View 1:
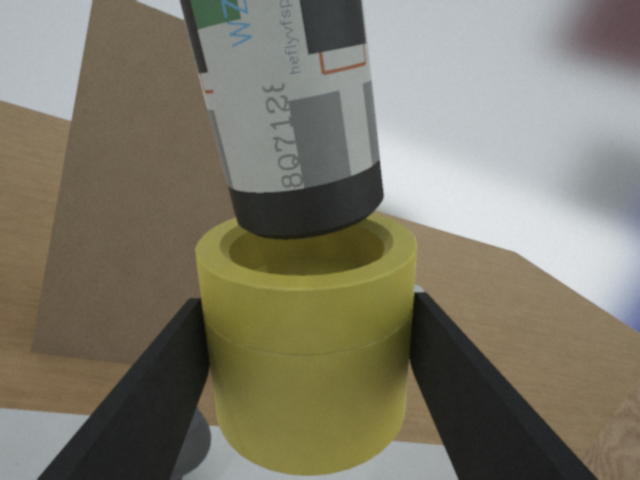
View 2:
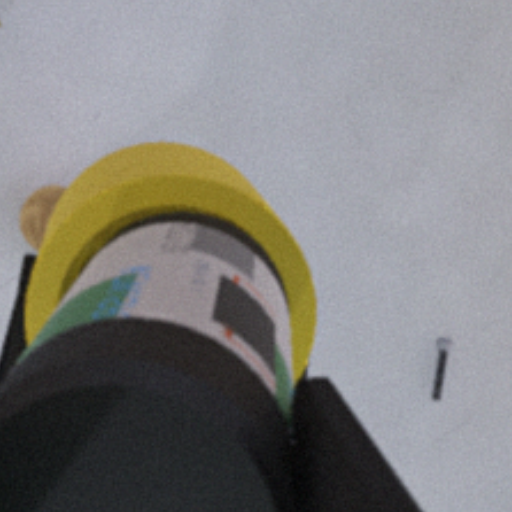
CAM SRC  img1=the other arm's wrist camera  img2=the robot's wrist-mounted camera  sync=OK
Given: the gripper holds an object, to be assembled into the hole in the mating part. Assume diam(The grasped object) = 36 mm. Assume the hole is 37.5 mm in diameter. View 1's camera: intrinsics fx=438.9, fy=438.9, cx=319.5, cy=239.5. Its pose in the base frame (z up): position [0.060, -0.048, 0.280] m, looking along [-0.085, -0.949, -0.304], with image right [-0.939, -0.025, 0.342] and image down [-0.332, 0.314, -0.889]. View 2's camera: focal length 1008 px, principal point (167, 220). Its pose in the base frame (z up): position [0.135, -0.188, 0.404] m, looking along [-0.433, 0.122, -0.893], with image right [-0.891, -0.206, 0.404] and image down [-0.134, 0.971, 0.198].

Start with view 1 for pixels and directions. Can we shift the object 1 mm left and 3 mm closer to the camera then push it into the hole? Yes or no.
No. Swing the object's rear end 9 degrees right, pivoting on its leading end. Then make that move, and push it straight in.
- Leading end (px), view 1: (311, 211)
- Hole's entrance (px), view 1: (306, 237)
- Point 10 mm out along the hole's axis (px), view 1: (305, 197)
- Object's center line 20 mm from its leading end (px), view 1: (296, 129)
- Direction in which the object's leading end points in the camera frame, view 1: [0.16, 0.90, 0.40]
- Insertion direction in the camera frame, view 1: [0.02, 0.93, 0.37]
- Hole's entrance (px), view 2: (172, 319)
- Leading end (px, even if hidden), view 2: (184, 311)
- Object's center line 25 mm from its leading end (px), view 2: (169, 360)
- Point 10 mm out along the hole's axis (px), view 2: (175, 336)
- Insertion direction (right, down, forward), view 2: [-0.05, -0.19, 0.98]
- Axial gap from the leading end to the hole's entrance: 6 mm
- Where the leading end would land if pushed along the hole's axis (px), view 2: (182, 302)
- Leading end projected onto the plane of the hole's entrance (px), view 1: (311, 232)
